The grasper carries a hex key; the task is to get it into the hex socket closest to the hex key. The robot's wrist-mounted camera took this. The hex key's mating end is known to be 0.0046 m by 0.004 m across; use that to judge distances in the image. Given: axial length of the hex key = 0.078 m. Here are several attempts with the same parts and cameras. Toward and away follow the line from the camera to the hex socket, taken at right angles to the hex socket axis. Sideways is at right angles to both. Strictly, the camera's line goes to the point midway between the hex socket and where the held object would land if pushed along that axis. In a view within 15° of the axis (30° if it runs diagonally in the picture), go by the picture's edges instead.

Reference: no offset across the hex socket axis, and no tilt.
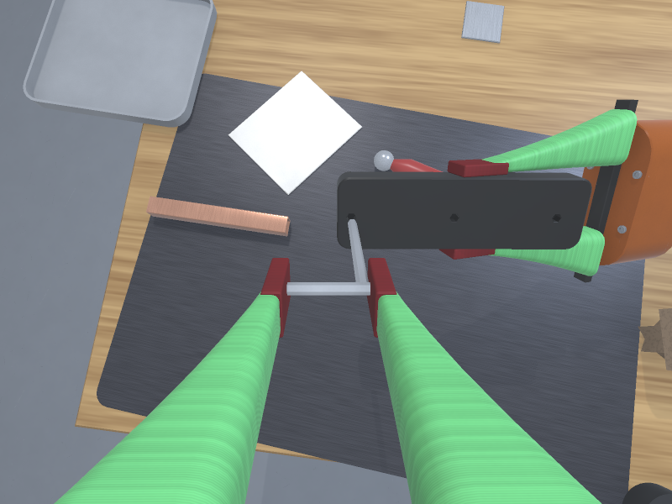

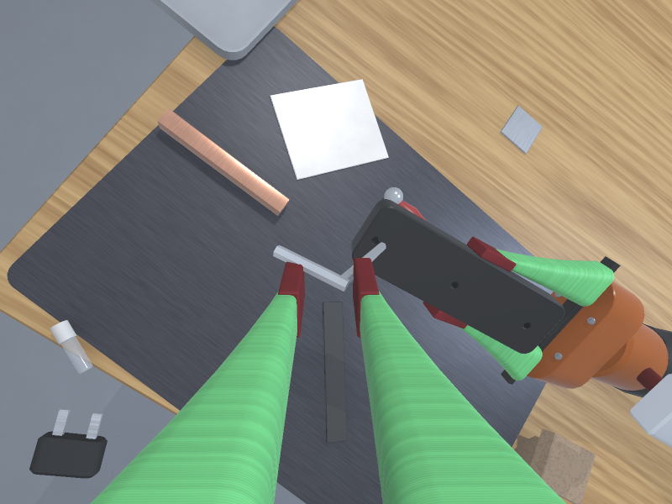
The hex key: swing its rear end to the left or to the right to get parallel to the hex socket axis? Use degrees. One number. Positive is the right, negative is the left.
14
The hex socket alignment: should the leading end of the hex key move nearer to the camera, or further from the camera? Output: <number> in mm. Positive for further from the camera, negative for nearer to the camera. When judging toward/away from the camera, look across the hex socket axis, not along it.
3.4

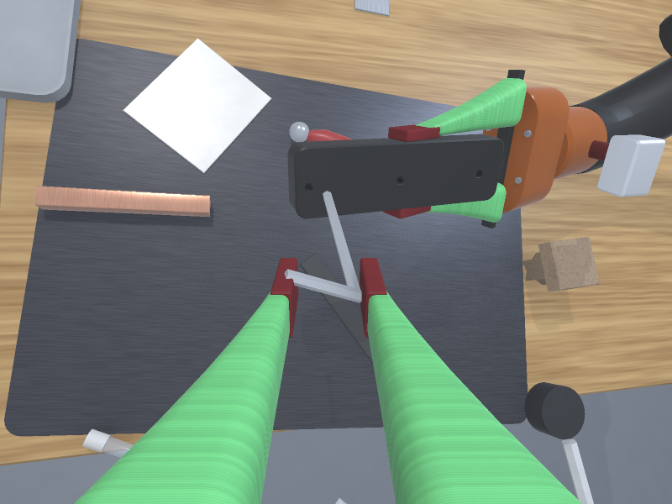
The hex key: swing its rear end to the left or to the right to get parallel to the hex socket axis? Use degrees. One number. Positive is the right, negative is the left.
10
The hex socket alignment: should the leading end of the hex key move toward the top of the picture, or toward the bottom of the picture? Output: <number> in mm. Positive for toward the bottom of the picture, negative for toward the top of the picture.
2.6

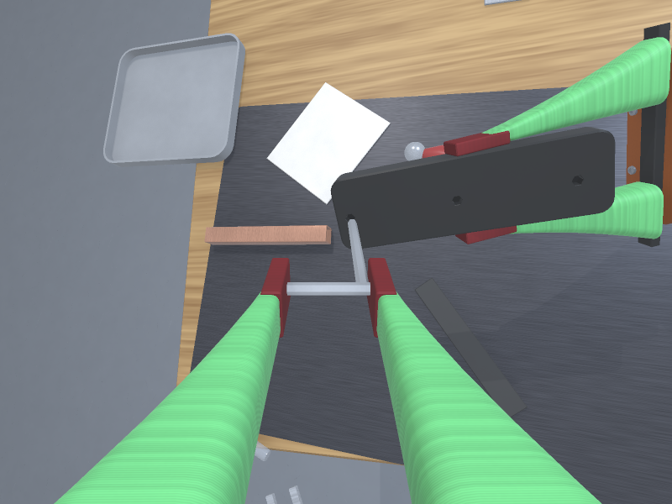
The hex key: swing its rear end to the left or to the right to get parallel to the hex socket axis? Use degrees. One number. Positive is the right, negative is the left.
-9
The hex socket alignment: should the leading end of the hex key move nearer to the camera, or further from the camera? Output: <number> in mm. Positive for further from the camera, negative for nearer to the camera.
1.2

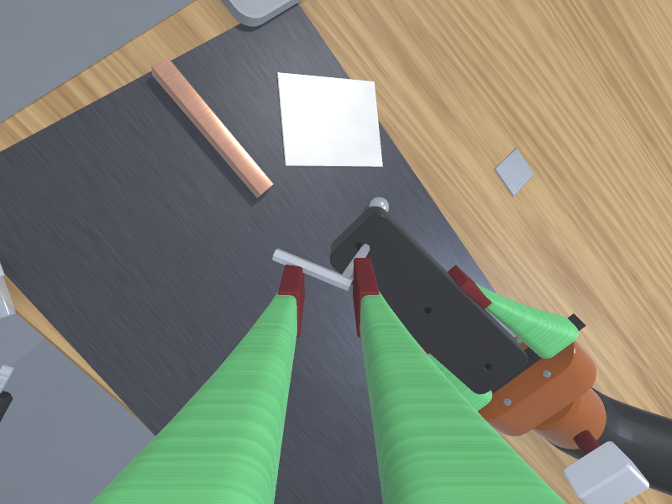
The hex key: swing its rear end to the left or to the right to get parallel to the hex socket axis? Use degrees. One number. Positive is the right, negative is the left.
8

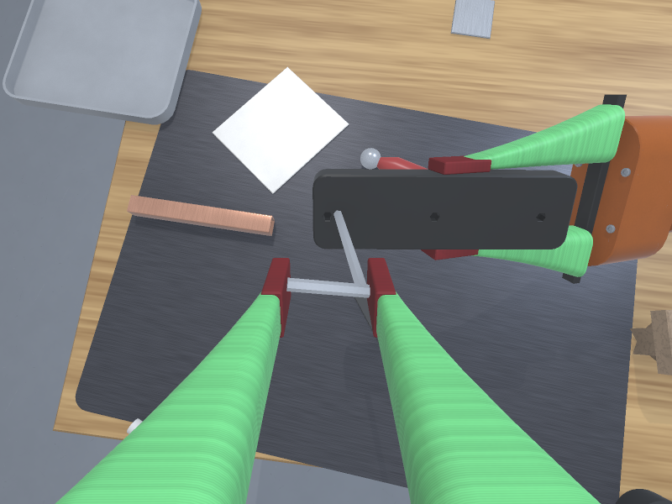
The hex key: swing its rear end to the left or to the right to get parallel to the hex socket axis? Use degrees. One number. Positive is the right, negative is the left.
-5
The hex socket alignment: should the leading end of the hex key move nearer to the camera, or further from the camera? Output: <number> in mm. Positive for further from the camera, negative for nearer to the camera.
1.8

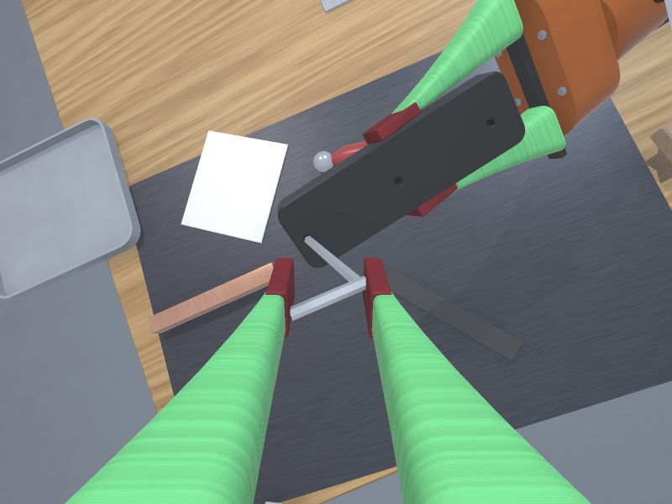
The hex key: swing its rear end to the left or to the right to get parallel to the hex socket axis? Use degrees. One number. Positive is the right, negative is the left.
-9
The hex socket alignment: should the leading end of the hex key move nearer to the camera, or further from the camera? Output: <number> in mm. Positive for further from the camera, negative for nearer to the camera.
0.1

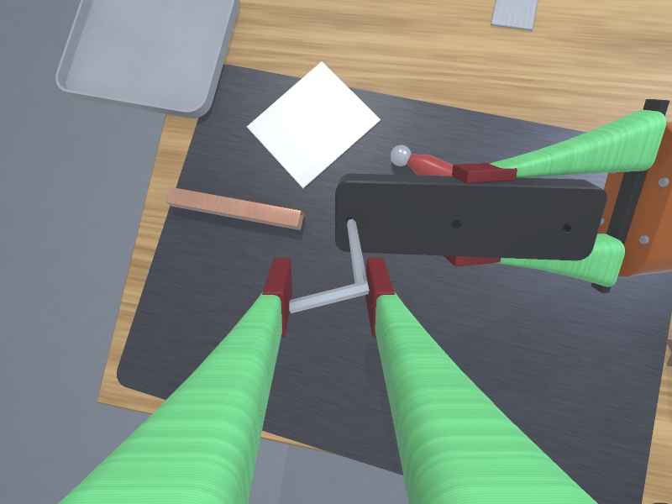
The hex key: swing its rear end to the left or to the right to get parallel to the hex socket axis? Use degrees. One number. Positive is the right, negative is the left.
-5
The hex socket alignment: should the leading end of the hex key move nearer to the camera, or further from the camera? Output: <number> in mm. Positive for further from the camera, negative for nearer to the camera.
1.2
